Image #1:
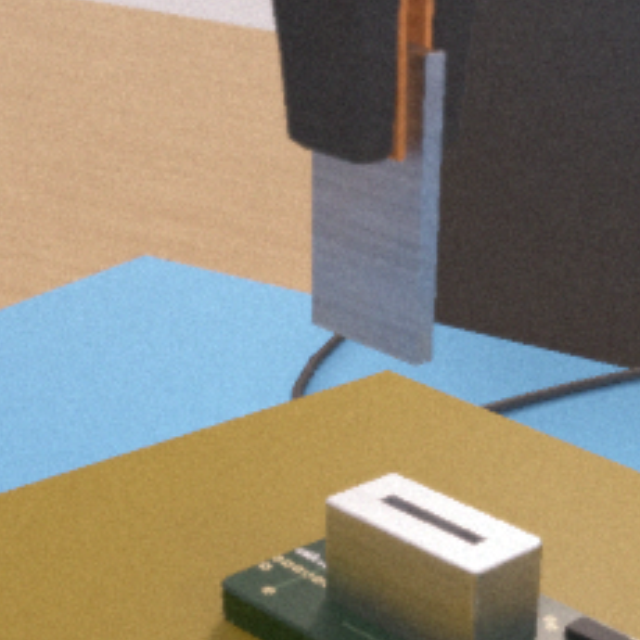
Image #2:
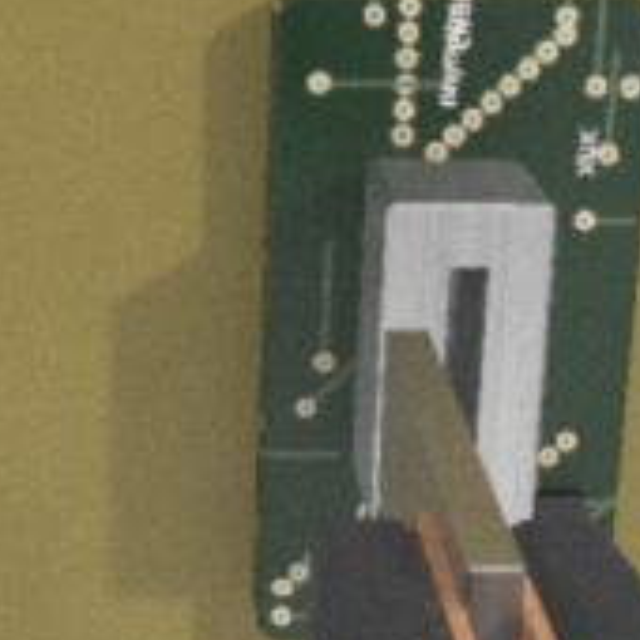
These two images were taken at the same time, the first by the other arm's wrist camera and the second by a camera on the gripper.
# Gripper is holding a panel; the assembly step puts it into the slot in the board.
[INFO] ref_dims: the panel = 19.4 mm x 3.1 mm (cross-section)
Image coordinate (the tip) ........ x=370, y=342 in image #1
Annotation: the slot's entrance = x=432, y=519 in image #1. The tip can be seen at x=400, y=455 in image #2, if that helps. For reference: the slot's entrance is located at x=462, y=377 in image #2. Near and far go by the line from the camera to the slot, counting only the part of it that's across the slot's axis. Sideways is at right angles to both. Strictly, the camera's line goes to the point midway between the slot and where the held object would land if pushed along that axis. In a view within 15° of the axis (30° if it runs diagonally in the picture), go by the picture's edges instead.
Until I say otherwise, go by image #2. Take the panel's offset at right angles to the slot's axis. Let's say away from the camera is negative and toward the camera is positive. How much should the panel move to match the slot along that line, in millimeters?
-7 mm
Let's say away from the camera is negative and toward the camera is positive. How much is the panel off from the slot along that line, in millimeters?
+7 mm
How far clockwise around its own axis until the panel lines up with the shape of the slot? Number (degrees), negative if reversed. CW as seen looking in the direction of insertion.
0.8
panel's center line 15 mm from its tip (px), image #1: x=373, y=229
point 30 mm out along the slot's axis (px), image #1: x=439, y=315
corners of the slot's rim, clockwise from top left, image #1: x=376, y=500, x=392, y=493, x=491, y=539, x=474, y=546
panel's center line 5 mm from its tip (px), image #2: x=409, y=483
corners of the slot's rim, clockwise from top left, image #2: x=449, y=267, x=489, y=267, x=474, y=483, x=436, y=483
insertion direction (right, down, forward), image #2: [0.00, -0.31, 0.95]
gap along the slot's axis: 27 mm
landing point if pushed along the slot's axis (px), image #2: x=361, y=335
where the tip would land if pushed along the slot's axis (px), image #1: x=369, y=528
